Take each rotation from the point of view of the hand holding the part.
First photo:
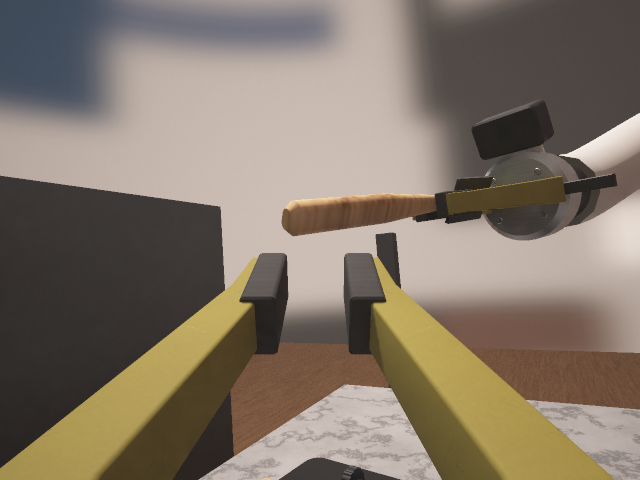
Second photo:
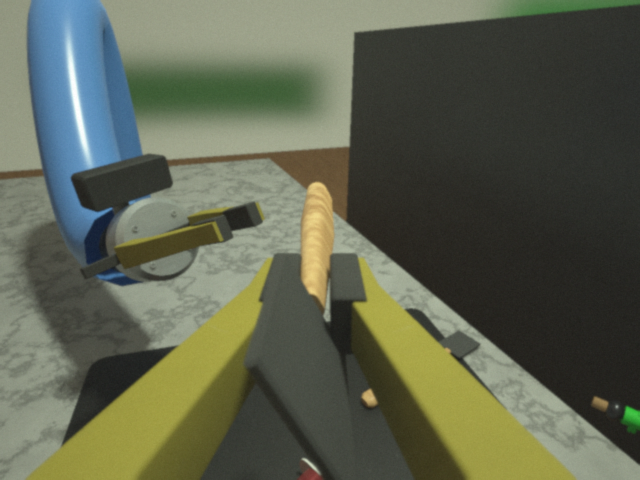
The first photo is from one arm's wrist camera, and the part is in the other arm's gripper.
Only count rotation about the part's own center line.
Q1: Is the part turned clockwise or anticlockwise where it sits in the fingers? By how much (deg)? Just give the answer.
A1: Anticlockwise, 27.8°
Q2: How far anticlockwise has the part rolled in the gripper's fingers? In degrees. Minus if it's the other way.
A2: 27.8
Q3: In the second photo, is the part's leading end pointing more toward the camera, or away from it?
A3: Away
